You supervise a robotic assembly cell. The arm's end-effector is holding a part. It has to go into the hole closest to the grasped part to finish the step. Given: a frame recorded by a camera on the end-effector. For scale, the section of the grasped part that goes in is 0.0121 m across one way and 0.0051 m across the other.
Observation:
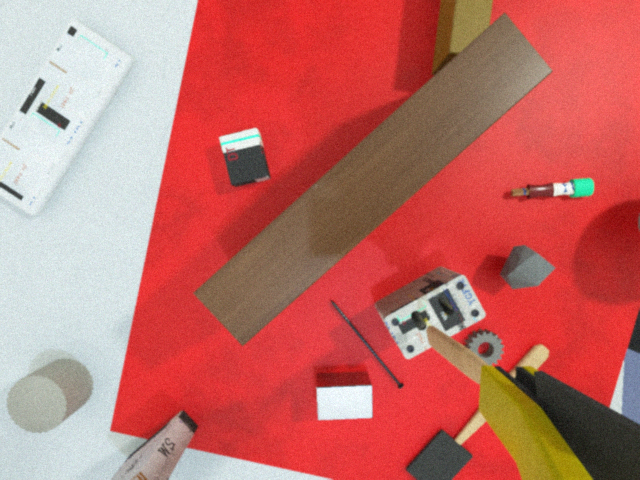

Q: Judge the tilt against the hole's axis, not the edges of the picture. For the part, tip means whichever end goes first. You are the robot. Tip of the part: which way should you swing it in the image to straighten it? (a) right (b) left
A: a
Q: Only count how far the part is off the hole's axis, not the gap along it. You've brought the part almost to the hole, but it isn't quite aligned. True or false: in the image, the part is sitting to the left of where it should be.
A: False
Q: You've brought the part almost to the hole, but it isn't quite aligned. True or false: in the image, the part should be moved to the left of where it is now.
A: True
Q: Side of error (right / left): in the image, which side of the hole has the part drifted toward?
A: Right
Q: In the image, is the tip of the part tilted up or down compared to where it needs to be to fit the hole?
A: down
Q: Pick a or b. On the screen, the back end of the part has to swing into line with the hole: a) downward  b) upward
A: a
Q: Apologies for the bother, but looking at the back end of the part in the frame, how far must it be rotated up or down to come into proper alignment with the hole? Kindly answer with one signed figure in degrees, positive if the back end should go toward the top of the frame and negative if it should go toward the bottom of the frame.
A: -3°
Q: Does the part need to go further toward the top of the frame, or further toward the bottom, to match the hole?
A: Further toward the top
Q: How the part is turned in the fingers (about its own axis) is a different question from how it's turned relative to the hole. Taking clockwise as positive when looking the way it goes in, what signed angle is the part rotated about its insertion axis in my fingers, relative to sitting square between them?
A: -11°
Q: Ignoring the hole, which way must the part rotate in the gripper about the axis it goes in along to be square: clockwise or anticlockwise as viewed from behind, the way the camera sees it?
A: clockwise
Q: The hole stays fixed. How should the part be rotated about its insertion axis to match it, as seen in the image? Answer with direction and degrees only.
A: counterclockwise 20 degrees
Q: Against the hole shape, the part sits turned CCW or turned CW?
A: CW
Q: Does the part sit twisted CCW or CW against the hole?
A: It sits twisted 20° CW.
